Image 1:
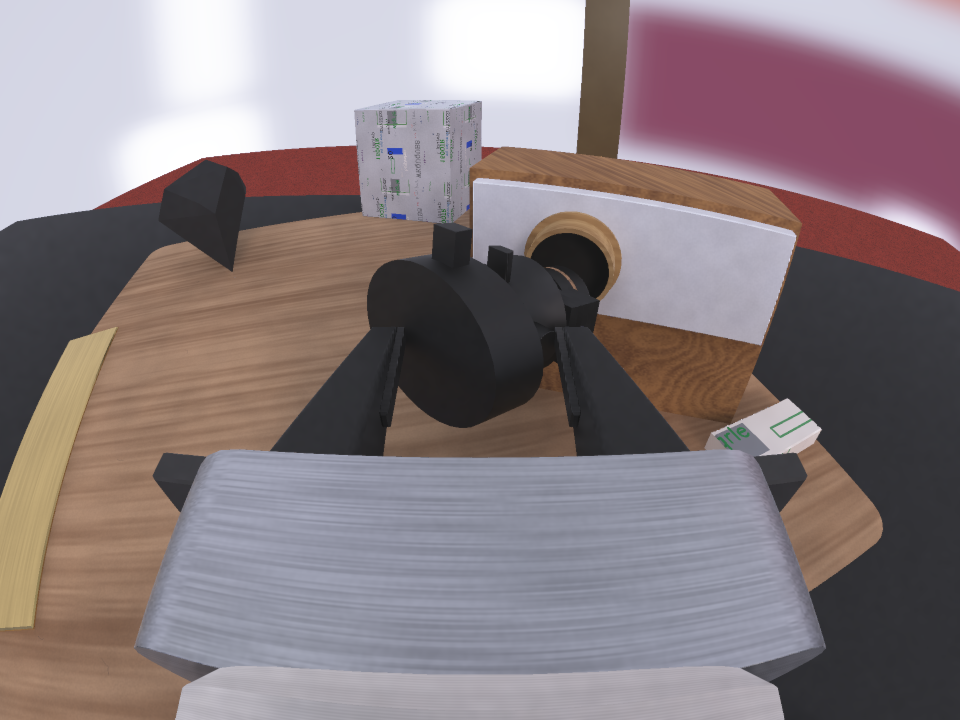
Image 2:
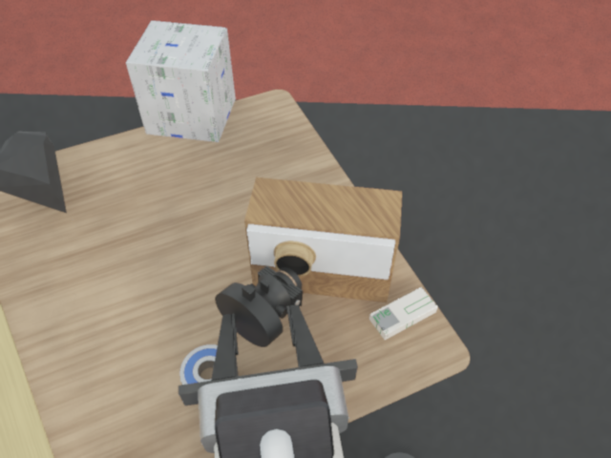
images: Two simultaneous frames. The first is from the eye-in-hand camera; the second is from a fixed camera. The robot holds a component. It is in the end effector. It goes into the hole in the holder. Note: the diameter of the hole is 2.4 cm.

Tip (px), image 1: (562, 302)
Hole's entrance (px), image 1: (568, 271)
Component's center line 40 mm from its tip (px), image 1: (452, 332)
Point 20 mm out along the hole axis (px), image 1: (558, 302)
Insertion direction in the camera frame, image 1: [0.29, -0.56, 0.77]
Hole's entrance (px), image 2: (292, 265)
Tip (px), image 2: (291, 279)
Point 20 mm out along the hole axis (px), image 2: (288, 289)
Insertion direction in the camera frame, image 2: [0.14, -0.77, 0.62]
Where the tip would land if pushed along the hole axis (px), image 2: (292, 270)
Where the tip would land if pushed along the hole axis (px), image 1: (566, 290)
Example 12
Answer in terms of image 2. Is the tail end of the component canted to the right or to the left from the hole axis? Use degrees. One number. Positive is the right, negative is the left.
-34
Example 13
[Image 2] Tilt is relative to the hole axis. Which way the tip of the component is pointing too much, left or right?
It points too much to the right.
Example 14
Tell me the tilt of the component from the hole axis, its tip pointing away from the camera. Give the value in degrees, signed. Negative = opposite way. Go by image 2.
5
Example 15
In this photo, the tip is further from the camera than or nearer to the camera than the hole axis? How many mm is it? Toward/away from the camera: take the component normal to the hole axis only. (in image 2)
Further, 6.5 mm
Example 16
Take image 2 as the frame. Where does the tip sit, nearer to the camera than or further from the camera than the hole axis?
Further
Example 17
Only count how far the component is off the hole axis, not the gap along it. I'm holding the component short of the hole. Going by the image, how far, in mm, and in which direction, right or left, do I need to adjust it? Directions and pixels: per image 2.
0.8 mm, left
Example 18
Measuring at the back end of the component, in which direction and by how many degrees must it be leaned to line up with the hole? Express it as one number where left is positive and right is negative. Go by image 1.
-34°
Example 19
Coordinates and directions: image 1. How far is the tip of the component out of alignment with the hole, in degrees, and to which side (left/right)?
34 degrees, right
